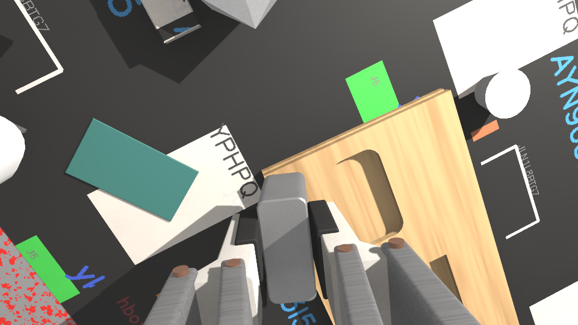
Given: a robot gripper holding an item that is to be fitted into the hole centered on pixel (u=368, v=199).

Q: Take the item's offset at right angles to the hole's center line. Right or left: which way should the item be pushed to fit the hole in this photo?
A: It should be pushed to the right.
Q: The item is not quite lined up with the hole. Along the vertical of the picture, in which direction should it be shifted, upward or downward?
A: Upward
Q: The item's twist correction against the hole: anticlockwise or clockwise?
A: The twist correction is anticlockwise.
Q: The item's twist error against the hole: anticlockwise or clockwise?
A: The twist error is clockwise.
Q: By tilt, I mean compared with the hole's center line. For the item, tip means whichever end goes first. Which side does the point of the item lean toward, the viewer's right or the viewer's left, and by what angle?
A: The viewer's right, 10°
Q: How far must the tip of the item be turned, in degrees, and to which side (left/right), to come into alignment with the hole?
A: 10 degrees, left
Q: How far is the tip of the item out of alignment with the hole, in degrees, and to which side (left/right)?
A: 10 degrees, right
